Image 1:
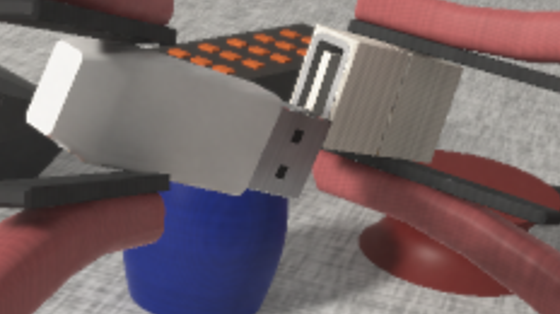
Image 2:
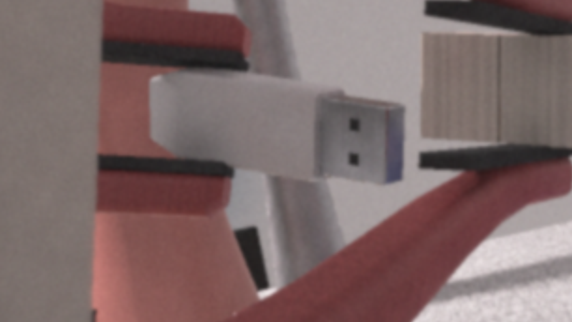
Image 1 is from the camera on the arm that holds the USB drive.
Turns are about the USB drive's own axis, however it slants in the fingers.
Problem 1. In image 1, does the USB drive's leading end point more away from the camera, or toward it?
away

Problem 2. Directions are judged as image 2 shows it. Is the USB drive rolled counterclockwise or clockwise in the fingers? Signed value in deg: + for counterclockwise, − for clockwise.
+20

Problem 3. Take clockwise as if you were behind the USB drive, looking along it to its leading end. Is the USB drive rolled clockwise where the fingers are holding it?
yes

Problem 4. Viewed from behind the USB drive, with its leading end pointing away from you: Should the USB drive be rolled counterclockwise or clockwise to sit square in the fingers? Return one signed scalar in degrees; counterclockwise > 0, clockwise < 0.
+20

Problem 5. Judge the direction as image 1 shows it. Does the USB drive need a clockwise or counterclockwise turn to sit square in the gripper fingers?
counterclockwise
